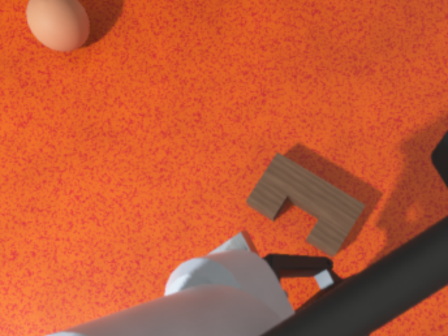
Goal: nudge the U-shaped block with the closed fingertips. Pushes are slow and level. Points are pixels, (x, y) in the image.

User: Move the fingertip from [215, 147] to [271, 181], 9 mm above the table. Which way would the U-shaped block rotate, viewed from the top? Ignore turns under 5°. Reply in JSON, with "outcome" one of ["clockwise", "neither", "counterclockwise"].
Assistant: {"outcome": "neither"}
